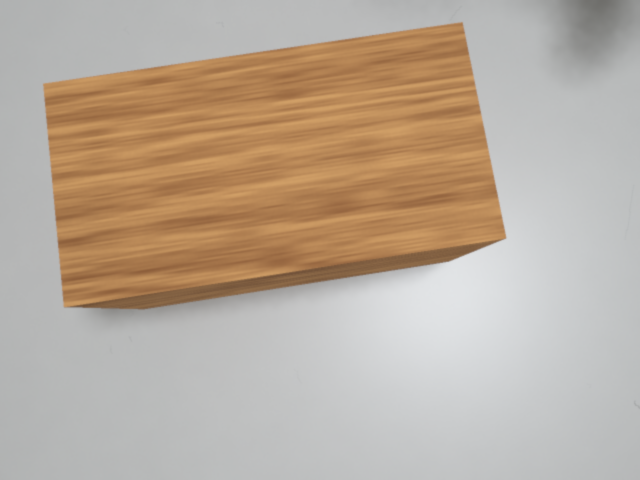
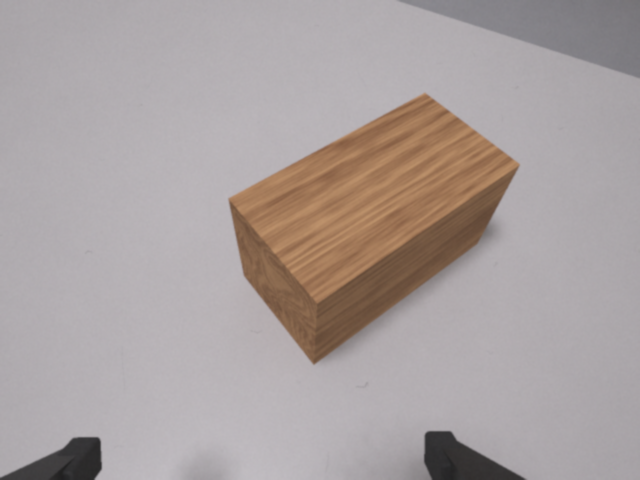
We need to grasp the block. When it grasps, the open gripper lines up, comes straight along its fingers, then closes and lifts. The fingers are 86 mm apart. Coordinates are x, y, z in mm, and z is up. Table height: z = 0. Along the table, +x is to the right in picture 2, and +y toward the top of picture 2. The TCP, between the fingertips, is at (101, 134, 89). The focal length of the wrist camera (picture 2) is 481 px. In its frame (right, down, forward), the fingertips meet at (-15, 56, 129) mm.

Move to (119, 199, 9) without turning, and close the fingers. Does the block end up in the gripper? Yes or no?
No

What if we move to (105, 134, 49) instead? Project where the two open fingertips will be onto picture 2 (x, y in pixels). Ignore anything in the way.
(157, 477) and (412, 471)

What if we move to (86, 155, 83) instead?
(78, 382) and (365, 378)

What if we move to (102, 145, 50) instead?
(152, 440) and (399, 436)

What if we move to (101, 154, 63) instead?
(144, 405) and (400, 401)

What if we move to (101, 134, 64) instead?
(130, 469) and (407, 463)

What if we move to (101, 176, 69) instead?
(152, 335) and (397, 332)
